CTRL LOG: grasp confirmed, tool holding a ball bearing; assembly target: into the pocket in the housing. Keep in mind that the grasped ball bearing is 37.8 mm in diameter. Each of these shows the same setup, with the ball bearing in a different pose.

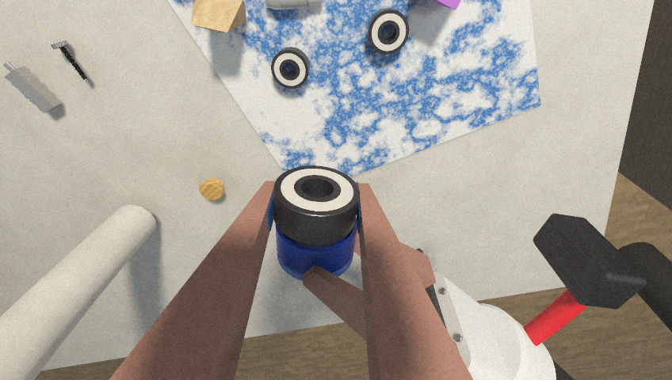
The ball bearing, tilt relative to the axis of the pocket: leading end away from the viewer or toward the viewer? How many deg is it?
0 degrees

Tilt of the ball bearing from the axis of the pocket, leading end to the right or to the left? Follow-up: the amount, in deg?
3 degrees left
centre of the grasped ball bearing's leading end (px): x=314, y=215
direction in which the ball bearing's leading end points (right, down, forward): [-0.12, 0.82, 0.56]

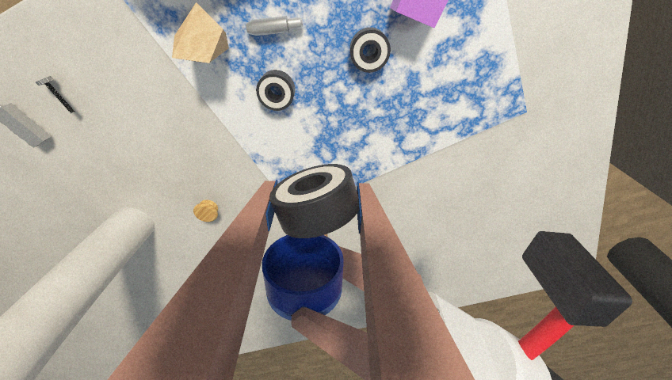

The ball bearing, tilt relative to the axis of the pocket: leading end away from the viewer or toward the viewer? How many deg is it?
10 degrees toward

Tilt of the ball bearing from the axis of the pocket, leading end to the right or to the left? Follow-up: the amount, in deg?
16 degrees right
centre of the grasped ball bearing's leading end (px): x=320, y=212
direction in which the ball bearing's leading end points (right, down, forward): [0.27, 0.87, 0.42]

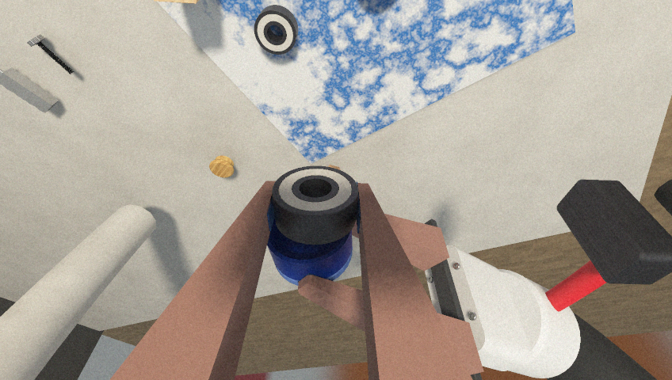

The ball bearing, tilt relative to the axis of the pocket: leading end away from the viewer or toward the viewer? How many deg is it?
9 degrees toward

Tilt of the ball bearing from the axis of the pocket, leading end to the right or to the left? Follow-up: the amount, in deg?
7 degrees left
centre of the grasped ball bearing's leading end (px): x=315, y=215
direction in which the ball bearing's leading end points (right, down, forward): [-0.03, 0.82, 0.57]

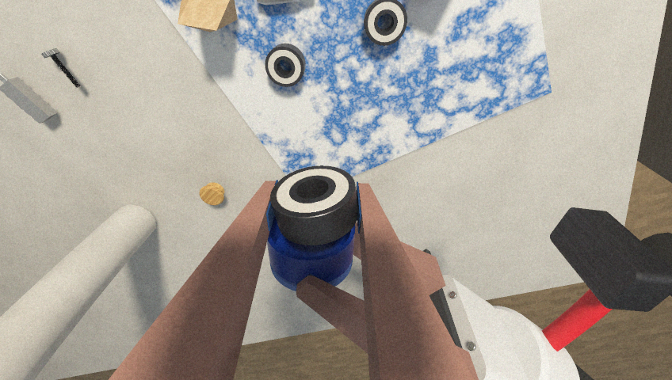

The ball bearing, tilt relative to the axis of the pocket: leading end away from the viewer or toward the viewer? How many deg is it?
0 degrees

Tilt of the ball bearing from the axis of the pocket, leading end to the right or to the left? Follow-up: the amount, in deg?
8 degrees right
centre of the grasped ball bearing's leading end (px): x=318, y=215
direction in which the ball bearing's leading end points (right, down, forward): [0.12, 0.81, 0.58]

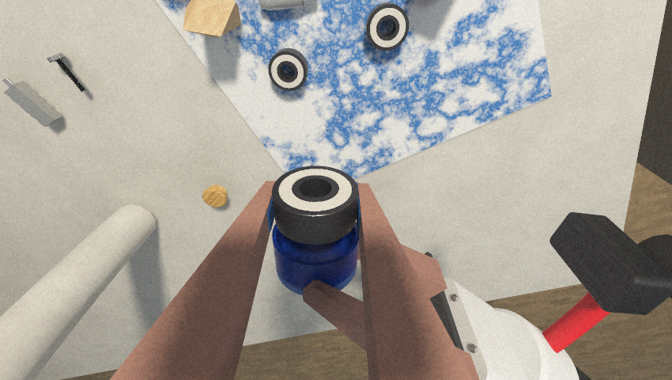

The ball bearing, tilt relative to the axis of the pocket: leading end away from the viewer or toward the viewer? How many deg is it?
0 degrees

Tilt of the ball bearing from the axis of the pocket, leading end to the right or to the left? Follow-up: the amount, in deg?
0 degrees
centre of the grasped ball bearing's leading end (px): x=315, y=215
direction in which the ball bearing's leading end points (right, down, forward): [-0.03, 0.82, 0.57]

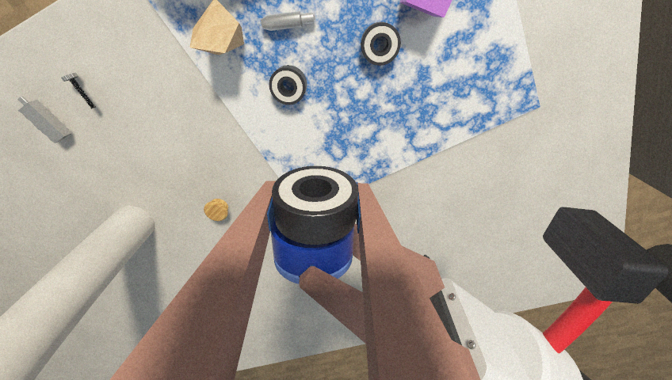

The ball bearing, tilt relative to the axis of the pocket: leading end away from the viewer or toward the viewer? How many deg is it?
5 degrees away

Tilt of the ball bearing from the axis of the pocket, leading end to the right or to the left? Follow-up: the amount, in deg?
0 degrees
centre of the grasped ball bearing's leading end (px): x=315, y=215
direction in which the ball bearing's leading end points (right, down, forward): [-0.03, 0.82, 0.57]

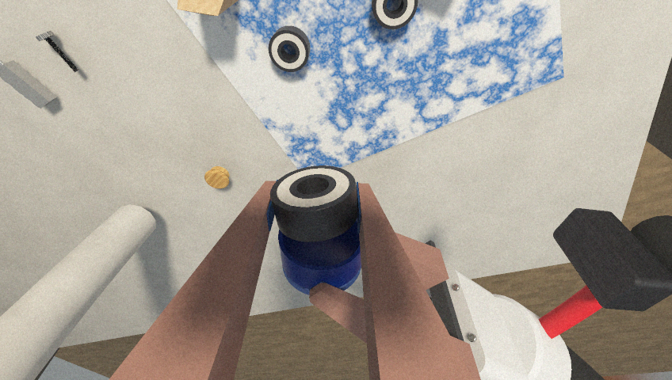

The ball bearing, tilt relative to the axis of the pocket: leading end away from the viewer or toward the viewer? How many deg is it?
10 degrees toward

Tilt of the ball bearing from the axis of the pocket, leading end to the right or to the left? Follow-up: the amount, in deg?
7 degrees right
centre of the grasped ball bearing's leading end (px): x=317, y=214
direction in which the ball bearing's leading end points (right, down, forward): [0.10, 0.85, 0.52]

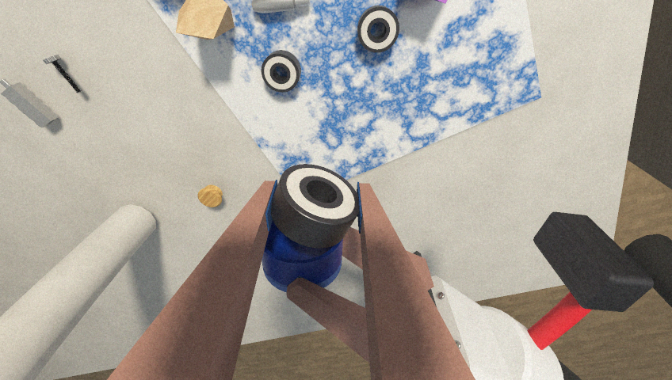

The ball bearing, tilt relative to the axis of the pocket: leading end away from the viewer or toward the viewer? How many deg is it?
6 degrees away

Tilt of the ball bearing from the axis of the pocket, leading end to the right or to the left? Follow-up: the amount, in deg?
20 degrees left
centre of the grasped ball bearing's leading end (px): x=310, y=215
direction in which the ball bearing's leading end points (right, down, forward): [-0.38, 0.72, 0.57]
